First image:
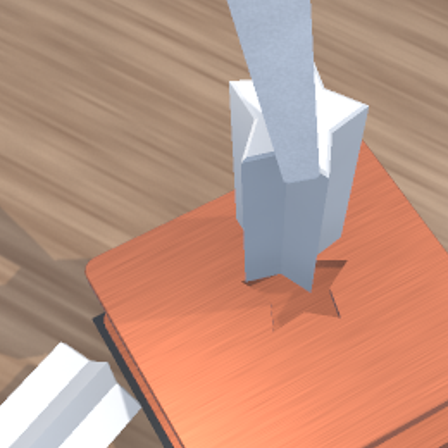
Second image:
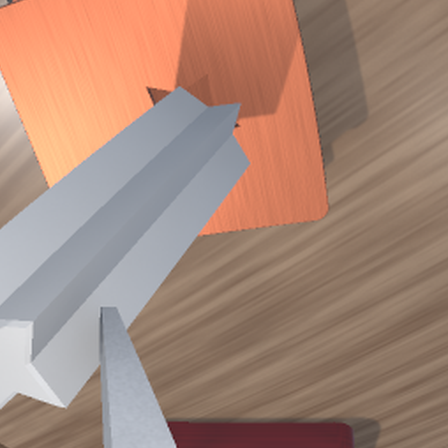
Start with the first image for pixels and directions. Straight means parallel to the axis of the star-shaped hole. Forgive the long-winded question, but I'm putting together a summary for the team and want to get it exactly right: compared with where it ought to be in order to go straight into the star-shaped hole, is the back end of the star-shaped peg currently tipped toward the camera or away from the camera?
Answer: Toward
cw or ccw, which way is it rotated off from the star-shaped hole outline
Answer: cw
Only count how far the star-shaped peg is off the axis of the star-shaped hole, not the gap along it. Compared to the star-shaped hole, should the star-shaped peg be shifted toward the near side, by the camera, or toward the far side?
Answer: Toward the near side, 6.2 mm.
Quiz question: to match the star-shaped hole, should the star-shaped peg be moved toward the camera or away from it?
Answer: Toward it
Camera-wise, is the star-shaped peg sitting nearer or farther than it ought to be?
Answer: farther
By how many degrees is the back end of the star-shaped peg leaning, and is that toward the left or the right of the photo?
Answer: 3.3°, toward the right.
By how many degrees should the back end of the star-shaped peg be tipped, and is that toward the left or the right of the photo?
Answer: 3.3°, toward the left.
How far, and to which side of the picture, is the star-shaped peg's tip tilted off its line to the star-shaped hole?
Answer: 3.3° to the left
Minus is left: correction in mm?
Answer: 2.0 mm
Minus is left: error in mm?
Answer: -2.0 mm
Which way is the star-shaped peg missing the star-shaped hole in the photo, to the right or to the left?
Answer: It's missing it to the left.
